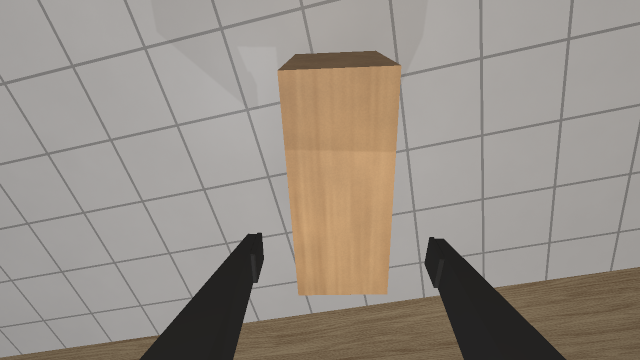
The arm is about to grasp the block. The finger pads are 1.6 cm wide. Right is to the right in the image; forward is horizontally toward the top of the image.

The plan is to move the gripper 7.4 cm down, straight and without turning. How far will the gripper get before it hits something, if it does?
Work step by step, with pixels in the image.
Path of the gripper's tip: [344, 248] to [339, 181]
Height above the table: 11.0 cm to 3.6 cm
Nothing is in the way.
Answer: All the way
